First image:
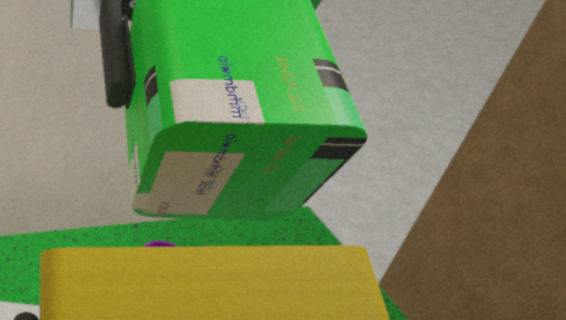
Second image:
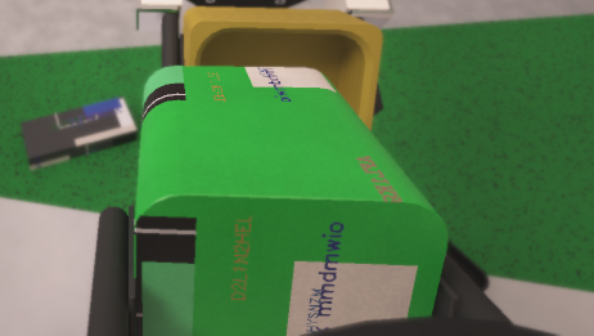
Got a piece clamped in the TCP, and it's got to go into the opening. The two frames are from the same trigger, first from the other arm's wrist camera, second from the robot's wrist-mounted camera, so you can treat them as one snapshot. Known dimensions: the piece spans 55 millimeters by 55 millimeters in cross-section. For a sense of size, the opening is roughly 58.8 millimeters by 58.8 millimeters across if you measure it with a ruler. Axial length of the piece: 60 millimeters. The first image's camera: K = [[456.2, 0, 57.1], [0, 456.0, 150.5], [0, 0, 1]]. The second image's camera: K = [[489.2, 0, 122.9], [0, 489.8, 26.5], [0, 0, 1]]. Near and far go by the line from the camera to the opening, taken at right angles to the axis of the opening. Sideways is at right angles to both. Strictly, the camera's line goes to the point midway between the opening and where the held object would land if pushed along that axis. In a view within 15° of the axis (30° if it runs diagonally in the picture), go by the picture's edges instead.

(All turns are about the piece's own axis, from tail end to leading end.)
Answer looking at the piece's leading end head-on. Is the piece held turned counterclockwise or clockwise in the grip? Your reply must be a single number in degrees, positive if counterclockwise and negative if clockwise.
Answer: 0
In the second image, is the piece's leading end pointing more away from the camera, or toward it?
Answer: away
